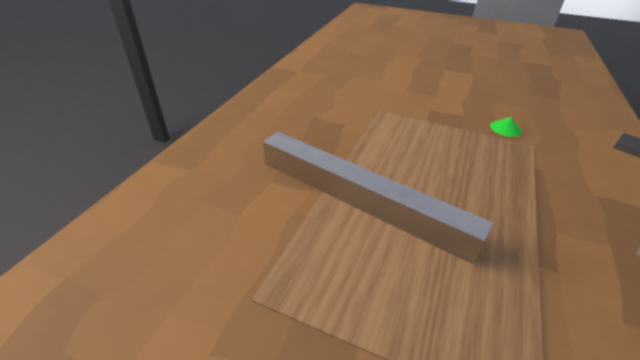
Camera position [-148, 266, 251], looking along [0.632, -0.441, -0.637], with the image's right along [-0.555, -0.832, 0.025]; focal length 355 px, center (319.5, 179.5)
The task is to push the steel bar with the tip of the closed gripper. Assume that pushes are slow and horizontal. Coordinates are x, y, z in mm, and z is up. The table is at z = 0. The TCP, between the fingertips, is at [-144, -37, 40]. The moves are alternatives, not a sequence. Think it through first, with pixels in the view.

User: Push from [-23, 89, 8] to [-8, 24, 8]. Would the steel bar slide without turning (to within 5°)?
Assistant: Center of mass: [361, 188]
Path: [402, 248] to [440, 210]
Looking along the push, its line passes 69 mm right of the center of mass.
Pushing on the right turns it counterclockwise.
Answer: No.

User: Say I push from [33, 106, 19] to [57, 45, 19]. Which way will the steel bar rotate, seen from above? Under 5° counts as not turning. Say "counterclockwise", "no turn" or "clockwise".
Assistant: Center of mass: [361, 188]
Path: [348, 208] to [381, 173]
Looking along the push, its line passes 6 mm right of the center of mass.
Pushing on the right turns it counterclockwise.
Answer: counterclockwise
